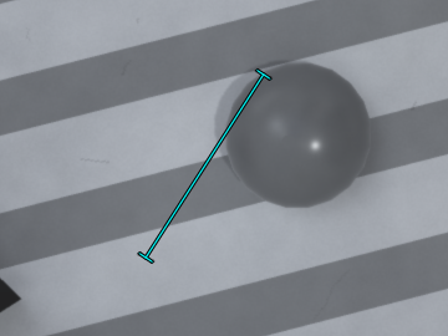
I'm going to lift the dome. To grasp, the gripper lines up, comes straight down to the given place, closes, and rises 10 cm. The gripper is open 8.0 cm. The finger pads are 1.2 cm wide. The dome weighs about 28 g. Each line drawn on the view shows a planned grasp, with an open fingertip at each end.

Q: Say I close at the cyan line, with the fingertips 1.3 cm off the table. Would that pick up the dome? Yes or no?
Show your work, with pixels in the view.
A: Open fingertips: (145, 257) and (263, 74)
Way in: a finger hits the dome at (275, 82).
Answer: No
